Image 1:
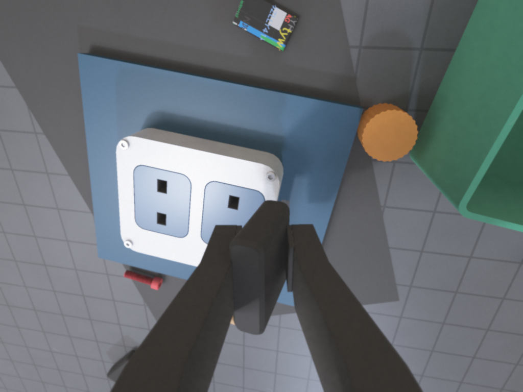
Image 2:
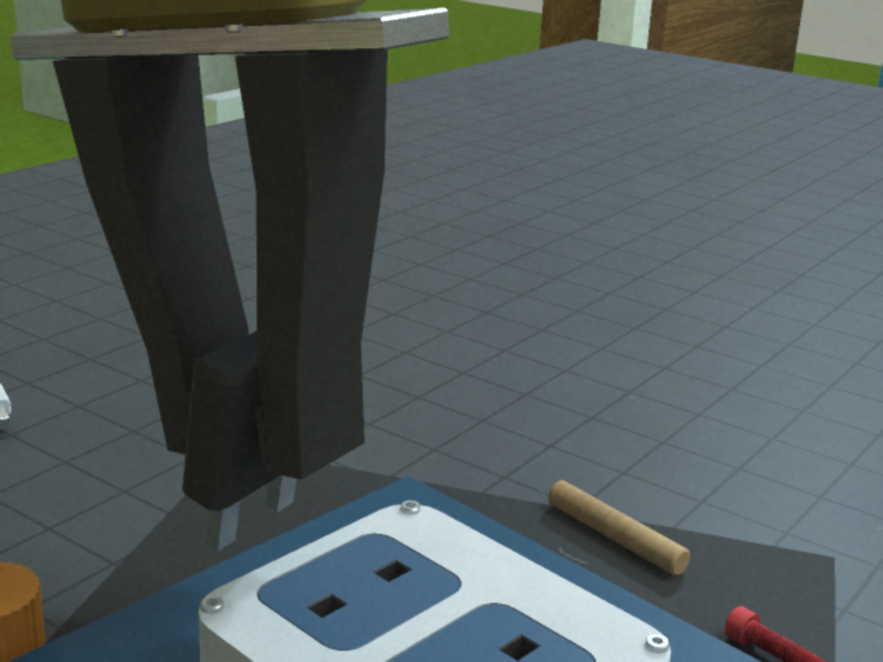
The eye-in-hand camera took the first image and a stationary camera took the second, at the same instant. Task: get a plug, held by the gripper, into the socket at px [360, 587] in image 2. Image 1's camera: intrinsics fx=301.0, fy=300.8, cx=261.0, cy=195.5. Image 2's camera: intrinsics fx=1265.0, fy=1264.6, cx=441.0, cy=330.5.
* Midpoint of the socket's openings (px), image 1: (231, 219)
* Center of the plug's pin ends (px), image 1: (285, 224)
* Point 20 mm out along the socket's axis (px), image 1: (221, 238)
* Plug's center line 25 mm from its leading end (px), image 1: (271, 249)
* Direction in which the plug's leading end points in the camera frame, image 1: [0.33, -0.38, 0.86]
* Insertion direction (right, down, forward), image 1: [0.16, -0.42, 0.89]
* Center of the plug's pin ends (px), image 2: (250, 524)
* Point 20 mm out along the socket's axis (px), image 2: (362, 517)
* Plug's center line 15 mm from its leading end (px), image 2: (256, 476)
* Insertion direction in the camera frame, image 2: [-0.04, 0.92, 0.39]
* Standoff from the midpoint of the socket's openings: 8 mm
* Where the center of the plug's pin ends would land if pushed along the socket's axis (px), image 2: (250, 551)
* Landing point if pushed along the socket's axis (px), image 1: (286, 216)
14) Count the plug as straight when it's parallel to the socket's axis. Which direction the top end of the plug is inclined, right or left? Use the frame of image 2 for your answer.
It is inclined to the right.
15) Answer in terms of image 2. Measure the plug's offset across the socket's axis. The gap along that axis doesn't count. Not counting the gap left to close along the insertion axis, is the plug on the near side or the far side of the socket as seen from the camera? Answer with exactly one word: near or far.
far
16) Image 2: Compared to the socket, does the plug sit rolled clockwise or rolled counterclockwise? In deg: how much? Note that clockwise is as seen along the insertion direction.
10 deg counterclockwise
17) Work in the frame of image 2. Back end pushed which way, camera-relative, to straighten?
Away from the camera.
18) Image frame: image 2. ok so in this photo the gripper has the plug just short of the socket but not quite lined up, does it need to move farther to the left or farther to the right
farther to the right
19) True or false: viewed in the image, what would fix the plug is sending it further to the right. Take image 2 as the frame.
True
